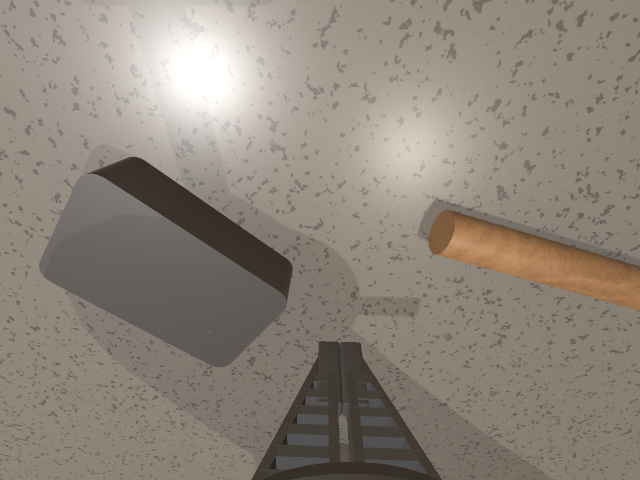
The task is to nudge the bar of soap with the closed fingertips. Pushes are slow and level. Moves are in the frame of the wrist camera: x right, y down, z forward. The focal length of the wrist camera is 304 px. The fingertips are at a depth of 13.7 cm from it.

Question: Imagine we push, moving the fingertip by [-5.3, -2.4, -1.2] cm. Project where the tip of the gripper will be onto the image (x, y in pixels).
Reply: [214, 298]

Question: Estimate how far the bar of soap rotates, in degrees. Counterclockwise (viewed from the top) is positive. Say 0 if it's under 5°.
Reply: 0
